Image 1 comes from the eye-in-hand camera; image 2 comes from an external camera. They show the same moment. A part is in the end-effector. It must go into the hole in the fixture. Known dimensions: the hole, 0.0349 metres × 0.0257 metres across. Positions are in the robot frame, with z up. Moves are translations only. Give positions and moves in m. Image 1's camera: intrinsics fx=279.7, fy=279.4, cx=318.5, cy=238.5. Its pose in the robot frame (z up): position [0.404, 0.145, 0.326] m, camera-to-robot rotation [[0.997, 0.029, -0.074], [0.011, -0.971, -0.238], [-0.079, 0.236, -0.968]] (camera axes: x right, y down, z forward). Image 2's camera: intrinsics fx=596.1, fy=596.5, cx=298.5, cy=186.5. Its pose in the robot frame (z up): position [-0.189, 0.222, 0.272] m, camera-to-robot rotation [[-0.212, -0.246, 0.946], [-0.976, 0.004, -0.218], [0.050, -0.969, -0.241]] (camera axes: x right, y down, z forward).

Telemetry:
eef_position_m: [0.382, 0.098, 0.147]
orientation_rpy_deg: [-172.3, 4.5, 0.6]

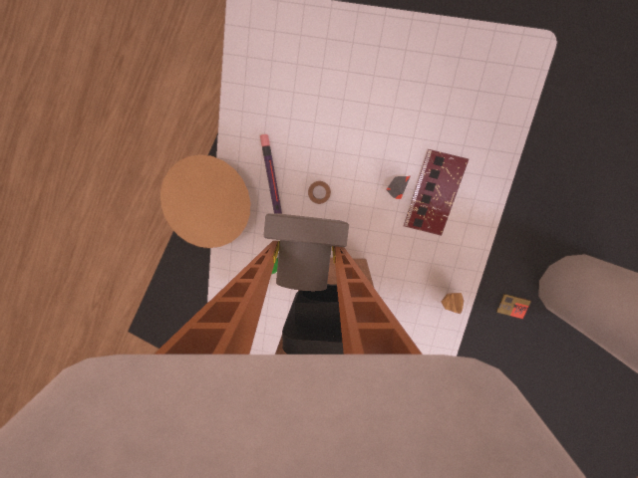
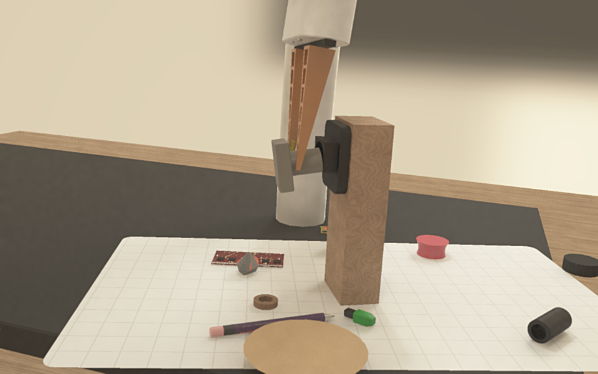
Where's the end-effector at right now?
[0.382, 0.098, 0.147]
